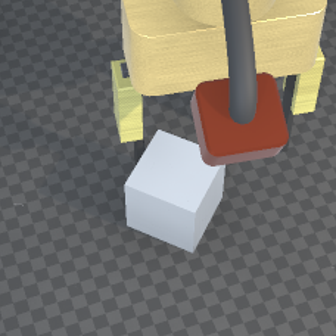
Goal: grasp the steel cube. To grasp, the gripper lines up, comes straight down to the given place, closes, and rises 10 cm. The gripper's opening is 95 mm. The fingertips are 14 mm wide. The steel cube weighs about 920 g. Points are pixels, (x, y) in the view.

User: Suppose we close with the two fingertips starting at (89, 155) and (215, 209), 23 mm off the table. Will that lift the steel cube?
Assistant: Yes
